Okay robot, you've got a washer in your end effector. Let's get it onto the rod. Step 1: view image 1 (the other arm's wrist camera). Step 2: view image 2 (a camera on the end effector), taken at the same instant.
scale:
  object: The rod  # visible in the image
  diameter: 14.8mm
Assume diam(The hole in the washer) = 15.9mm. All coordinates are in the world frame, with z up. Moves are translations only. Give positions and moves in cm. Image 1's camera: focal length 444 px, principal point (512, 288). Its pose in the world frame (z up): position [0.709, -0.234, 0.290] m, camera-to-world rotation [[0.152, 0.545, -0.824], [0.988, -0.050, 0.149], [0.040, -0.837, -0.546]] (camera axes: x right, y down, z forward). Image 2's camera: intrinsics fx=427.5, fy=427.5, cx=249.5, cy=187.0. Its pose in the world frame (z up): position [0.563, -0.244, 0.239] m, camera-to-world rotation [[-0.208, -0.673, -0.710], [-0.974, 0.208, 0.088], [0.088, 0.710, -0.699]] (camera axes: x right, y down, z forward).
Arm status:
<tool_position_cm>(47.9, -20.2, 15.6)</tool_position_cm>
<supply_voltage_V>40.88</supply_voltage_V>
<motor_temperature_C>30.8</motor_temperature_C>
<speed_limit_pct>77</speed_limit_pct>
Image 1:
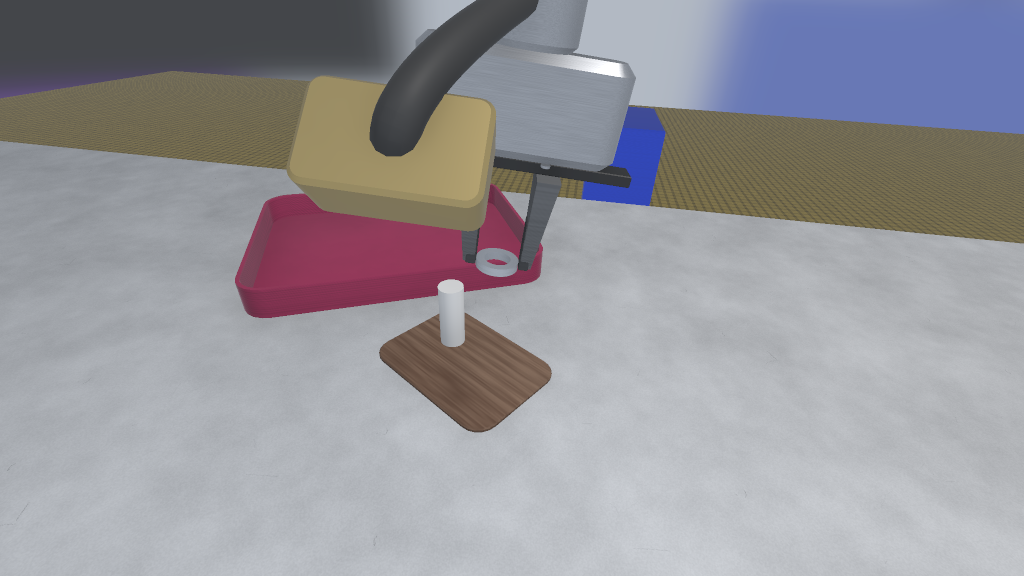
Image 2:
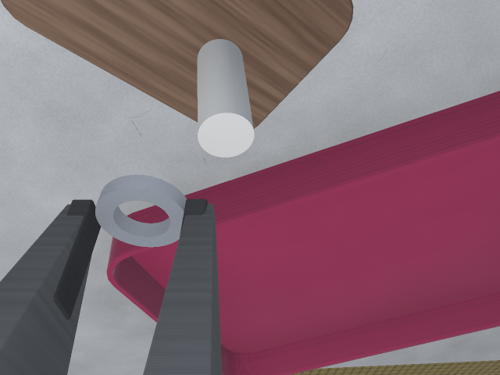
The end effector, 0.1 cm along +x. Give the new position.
(48.0, -20.2, 15.6)
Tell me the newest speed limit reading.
77%
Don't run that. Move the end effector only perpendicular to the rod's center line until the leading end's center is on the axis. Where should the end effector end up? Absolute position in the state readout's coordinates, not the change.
(49.5, -23.0, 15.6)
